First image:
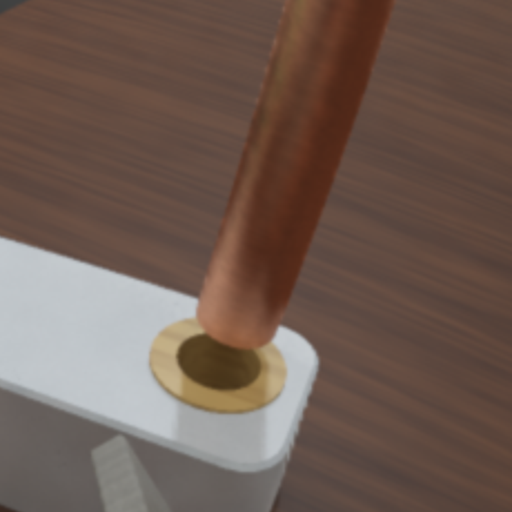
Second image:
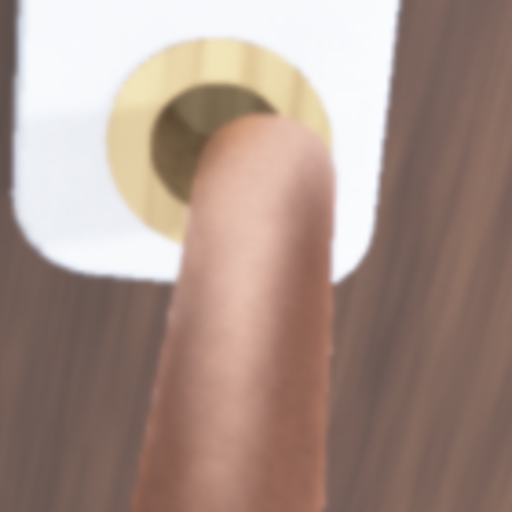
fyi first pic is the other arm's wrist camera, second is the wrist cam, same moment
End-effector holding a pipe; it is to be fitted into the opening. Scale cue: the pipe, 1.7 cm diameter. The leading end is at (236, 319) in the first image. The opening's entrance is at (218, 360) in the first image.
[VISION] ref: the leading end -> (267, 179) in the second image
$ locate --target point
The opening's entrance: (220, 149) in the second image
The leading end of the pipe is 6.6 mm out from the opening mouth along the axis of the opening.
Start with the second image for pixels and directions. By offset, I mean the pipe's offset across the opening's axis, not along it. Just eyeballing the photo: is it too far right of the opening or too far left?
It's too far right.

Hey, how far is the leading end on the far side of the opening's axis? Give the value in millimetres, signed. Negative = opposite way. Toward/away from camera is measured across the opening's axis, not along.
0.3

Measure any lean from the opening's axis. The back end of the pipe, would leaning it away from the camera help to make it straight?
No

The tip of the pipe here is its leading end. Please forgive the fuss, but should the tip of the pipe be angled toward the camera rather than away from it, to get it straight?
No
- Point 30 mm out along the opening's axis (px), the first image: (245, 237)
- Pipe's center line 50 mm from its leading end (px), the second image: (240, 403)
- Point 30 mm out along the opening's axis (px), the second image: (202, 243)
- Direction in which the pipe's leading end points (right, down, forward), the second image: [-0.04, -0.50, 0.87]
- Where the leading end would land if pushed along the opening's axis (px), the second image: (269, 160)
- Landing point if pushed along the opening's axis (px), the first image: (231, 344)

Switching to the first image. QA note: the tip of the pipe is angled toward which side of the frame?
Left

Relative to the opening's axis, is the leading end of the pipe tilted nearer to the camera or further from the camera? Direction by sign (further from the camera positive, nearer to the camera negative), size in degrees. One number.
0.9
